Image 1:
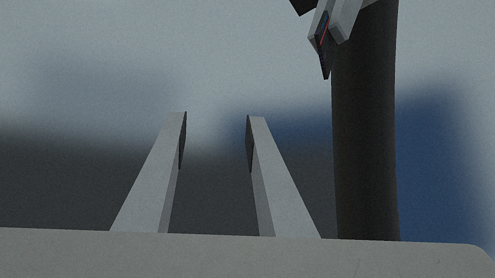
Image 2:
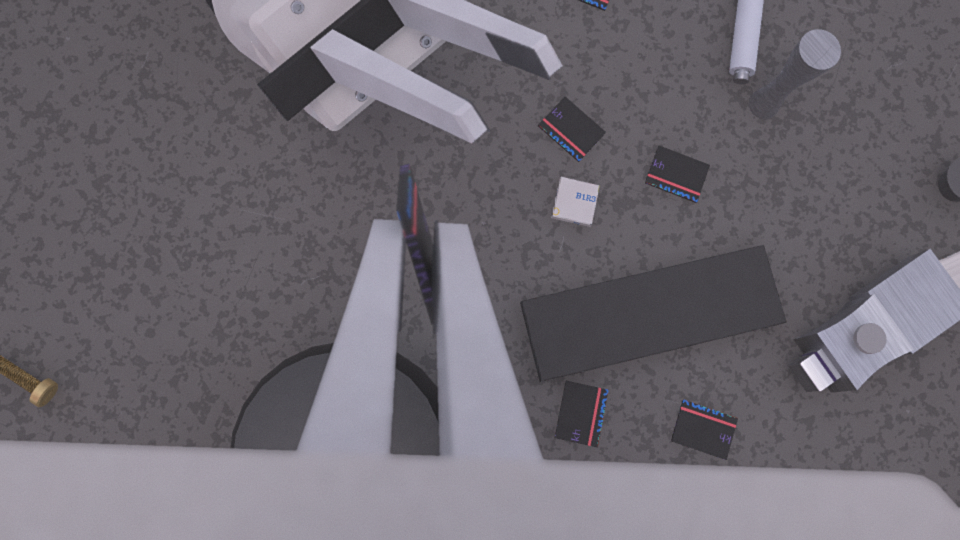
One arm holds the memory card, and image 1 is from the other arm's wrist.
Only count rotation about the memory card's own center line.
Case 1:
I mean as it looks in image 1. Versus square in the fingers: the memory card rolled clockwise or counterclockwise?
clockwise
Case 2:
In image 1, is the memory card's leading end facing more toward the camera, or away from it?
toward
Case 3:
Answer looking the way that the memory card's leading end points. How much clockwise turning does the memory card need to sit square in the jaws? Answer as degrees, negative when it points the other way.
19
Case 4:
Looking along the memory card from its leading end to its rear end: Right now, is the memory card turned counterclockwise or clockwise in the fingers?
clockwise
